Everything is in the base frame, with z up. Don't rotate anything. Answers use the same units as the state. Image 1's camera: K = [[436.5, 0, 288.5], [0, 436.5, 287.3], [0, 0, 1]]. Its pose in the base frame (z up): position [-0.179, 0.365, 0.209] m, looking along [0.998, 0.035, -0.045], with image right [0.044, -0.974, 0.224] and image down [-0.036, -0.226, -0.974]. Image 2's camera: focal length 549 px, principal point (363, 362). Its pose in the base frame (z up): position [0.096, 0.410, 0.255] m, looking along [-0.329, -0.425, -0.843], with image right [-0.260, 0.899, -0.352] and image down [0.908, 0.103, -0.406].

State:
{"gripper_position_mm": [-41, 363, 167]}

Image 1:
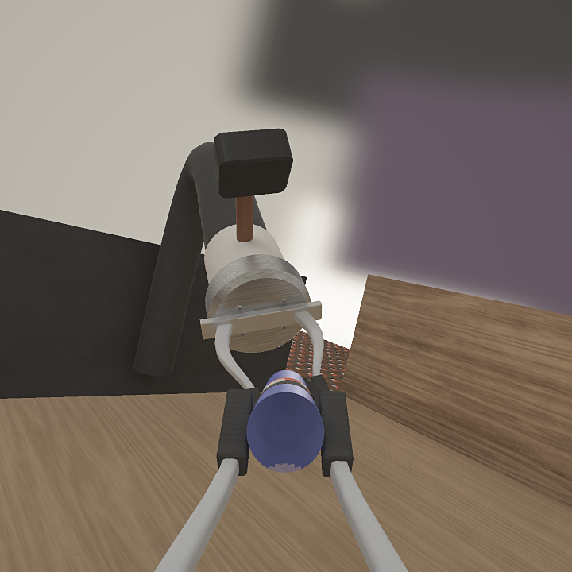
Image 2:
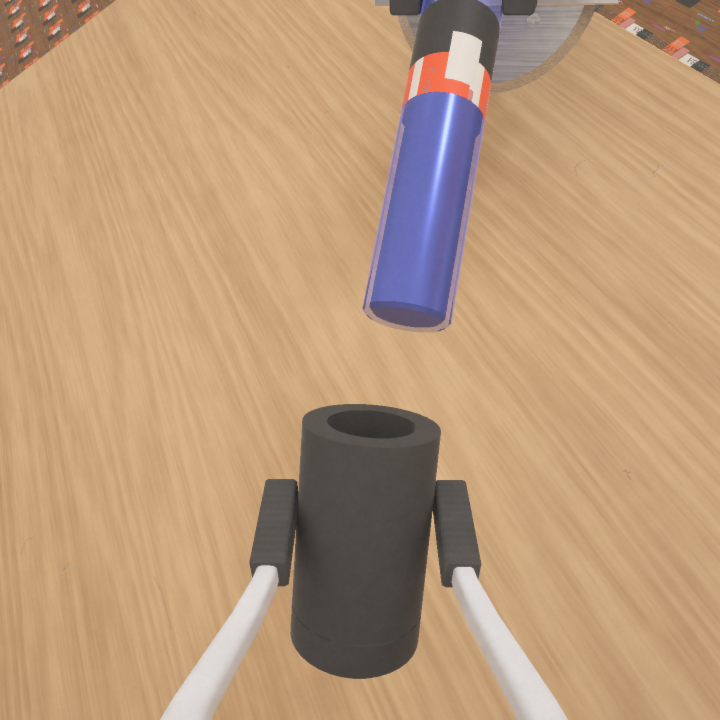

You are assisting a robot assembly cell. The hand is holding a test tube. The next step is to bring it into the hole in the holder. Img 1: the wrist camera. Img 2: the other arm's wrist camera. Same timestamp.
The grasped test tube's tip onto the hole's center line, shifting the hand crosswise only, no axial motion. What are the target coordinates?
[-41, 357, 168]
